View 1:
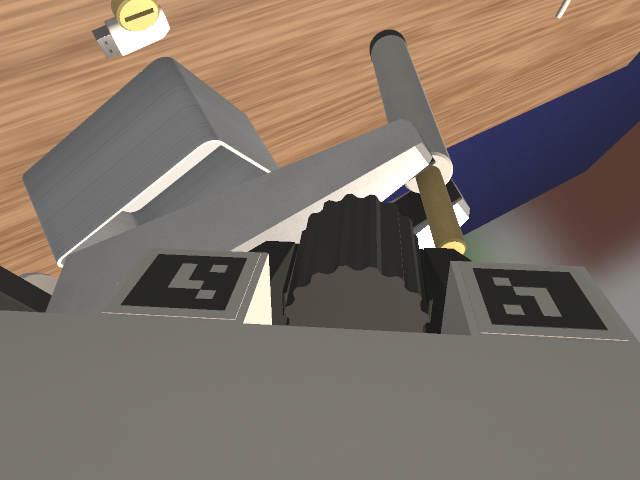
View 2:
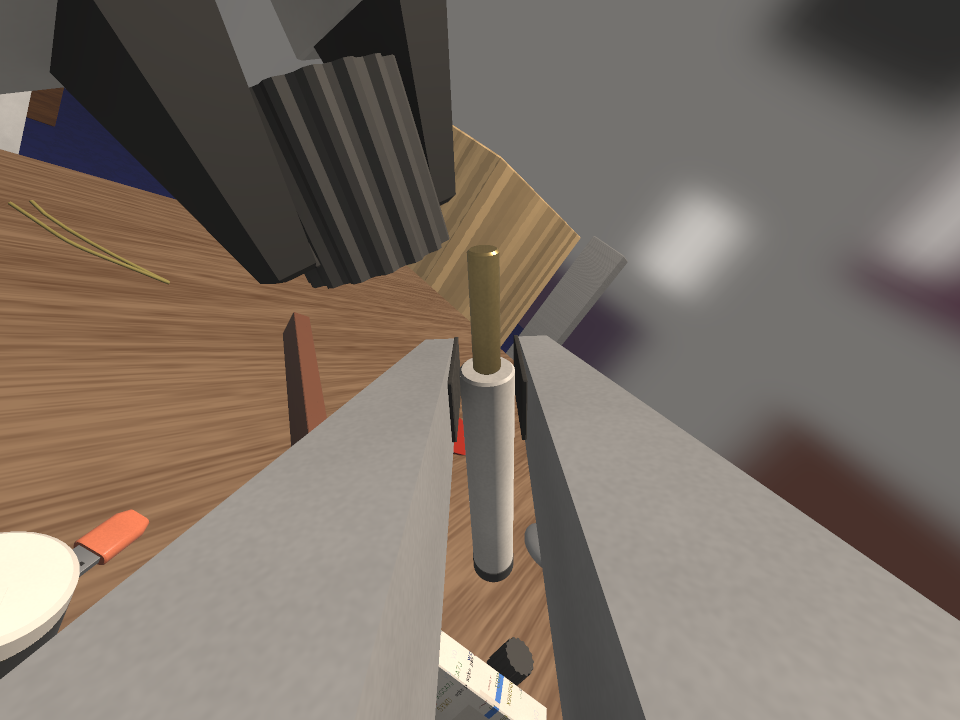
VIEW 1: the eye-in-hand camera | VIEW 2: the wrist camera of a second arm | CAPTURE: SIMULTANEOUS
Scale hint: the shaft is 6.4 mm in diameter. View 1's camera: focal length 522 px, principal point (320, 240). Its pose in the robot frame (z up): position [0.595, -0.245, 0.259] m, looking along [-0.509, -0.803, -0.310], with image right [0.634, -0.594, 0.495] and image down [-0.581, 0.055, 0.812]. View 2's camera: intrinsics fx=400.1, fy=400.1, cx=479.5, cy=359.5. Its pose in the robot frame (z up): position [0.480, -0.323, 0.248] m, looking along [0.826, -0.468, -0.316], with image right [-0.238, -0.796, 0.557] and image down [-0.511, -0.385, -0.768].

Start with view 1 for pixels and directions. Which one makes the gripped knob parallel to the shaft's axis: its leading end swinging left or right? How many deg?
4° left
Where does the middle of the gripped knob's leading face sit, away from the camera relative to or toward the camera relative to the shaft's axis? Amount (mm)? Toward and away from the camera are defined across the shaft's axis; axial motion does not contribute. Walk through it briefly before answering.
View 1: leading end at (358, 245), shaft at (452, 250)
View 2: leading end at (380, 256), shaft at (483, 248)
Let g be the gap along the axis, d the offset away from view 1's camera, and s the offset to the right in view 1
s ≈ -18.4 mm
In view 1 it looks -6.3 mm out along the axis: 0.73 g + 0.68 d + 0.08 s = -6.3
In view 2 it looks -0.6 mm out along the axis: 0.96 g - 0.11 d + 0.27 s = -0.6
Solving: g = 3.3 mm, d = -10.7 mm
Answer: 10.7 mm toward
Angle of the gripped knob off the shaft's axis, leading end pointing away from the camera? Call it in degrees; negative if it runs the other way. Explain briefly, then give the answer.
Leading end at (358, 245)
20 mm back along its center line: (356, 309)
If it were straight, that would be at (369, 325)
The difference has a component of 15.8 px toward the camera
At about 3.73 px/mm, that's 15.8 / 3.73 = 4.2 mm
Its tail end leans asin(4.2 / 20) = 12° that way, so its leading end points away from the camera
Answer: 12
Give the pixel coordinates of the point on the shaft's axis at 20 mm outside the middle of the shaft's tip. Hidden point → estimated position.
(475, 325)
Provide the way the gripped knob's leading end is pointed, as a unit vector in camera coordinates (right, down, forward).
[0.08, -0.53, 0.84]
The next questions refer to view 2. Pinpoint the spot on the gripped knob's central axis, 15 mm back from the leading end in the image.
(340, 156)
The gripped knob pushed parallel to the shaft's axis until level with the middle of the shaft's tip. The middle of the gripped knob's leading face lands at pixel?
(383, 276)
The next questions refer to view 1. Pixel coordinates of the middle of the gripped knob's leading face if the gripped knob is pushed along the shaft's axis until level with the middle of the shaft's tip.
(357, 234)
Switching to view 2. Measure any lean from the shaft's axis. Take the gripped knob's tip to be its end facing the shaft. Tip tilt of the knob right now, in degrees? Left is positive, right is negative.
-13°
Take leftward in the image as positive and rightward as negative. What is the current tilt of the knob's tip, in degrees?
-13°
